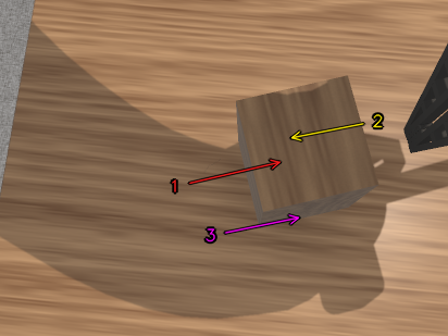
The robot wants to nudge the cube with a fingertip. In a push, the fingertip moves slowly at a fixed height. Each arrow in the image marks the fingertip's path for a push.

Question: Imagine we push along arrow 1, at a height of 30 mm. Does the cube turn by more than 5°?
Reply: No
